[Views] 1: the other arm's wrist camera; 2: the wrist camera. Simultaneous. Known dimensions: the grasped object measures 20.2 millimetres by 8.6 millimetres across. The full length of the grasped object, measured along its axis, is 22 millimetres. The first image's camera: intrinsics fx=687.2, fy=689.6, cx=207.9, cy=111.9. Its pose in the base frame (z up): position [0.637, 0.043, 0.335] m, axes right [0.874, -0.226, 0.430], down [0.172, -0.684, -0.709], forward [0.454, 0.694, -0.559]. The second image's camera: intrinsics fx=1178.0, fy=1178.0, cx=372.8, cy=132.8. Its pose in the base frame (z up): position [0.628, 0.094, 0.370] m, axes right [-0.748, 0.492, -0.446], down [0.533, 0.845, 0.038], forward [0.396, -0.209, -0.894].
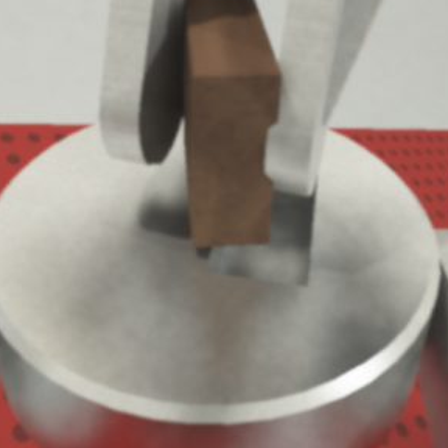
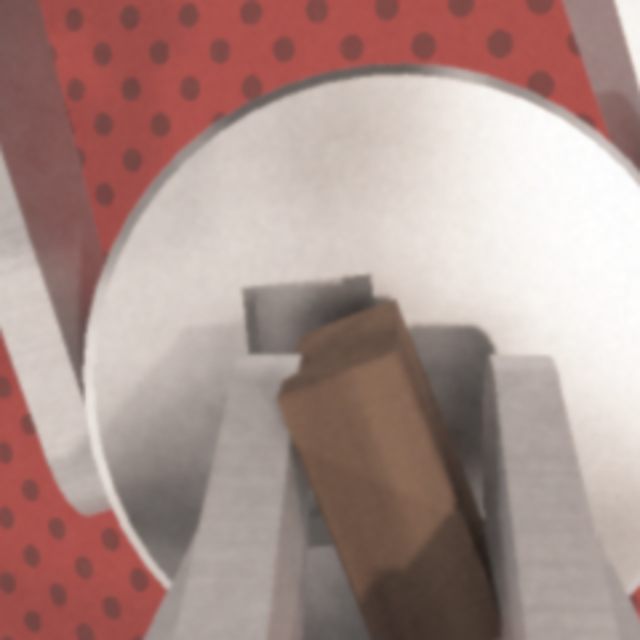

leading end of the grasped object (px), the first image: x=222, y=192
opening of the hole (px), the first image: x=268, y=212
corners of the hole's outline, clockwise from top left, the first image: x=237, y=154, x=319, y=164, x=307, y=286, x=205, y=271
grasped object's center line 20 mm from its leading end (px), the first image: x=226, y=46
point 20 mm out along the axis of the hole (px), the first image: x=279, y=66
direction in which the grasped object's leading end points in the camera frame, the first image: [-0.01, 0.85, 0.52]
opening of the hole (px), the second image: x=320, y=413
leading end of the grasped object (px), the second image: x=392, y=427
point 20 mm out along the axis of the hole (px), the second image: x=302, y=489
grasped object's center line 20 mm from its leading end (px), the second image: x=392, y=508
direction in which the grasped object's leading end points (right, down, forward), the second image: [0.02, -0.02, 1.00]
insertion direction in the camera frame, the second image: [0.02, -0.02, 1.00]
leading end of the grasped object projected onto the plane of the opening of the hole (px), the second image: x=392, y=424
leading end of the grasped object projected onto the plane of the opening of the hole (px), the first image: x=221, y=198

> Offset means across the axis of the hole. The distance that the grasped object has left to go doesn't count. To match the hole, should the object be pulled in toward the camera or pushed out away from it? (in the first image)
Pulled in

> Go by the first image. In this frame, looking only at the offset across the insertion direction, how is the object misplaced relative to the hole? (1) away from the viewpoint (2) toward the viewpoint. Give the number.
1

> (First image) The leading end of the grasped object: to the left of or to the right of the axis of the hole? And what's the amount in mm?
left, 5.8 mm

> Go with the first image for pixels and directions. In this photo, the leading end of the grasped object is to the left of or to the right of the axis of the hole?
left

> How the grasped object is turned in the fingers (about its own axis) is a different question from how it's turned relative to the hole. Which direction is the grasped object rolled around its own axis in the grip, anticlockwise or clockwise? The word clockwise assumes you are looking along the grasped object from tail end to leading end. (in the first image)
anticlockwise

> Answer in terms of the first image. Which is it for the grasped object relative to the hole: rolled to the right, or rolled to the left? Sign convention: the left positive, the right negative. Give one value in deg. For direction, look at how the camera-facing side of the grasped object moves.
-15
